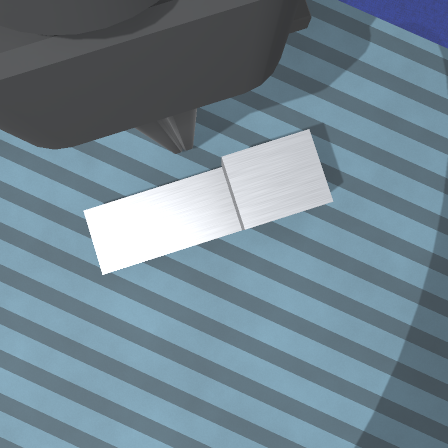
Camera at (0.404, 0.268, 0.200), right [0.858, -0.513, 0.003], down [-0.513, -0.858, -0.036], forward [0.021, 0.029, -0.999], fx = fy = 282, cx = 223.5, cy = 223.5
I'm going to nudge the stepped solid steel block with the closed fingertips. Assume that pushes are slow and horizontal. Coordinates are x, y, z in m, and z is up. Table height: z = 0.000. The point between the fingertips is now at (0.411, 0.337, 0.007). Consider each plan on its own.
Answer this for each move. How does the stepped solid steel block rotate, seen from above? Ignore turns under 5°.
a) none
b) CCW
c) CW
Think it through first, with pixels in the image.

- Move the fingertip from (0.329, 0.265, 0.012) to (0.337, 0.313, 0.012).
Center of mass: (225, 200)
Path: (128, 296) to (101, 227)
Looking along the push, its line passes 0.083 m left of the center of mass.
Pushing on the left turns it clockwise.
Answer: c

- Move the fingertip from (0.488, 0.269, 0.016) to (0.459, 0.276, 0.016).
Center of mass: (225, 200)
Path: (331, 166) to (287, 181)
Looking along the push, its line passes 0.001 m left of the center of mass.
That leaves almost no lever to turn it.
Answer: a

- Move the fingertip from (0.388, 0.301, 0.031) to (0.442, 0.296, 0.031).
Center of mass: (225, 200)
Path: (171, 200) to (253, 162)
Looking along the push, its line passes 0.012 m left of the center of mass.
Pushing on the left turns it clockwise.
Answer: c

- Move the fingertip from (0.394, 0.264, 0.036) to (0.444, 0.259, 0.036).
Center of mass: (225, 200)
Path: (211, 249) to (289, 211)
Looking along the push, its line passes 0.024 m right of the center of mass.
Pushing on the right turns it counterclockwise.
Answer: b

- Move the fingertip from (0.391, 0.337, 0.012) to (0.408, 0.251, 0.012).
Center of mass: (225, 200)
Path: (154, 155) to (241, 252)
Looking along the push, its line passes 0.015 m right of the center of mass.
Pushing on the right turns it counterclockwise.
Answer: b

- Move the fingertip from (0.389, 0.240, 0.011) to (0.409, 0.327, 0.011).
Center of mass: (225, 200)
Path: (224, 282) to (184, 155)
Looking along the push, its line passes 0.017 m left of the center of mass.
Pushing on the left turns it clockwise.
Answer: c

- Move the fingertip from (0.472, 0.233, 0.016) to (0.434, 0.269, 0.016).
Center of mass: (225, 200)
Path: (340, 226) to (261, 209)
Looking along the push, its line passes 0.001 m left of the center of mass.
The fingertip meets that side 60° from head-on, so it slides along it, and the force ends up right of the center of mass.
That turns it counterclockwise.
Answer: b

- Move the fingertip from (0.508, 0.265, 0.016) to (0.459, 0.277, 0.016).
Center of mass: (225, 200)
Path: (360, 156) to (287, 179)
Looking along the push, its line passes 0.001 m right of the center of mass.
That leaves almost no lever to turn it.
Answer: a
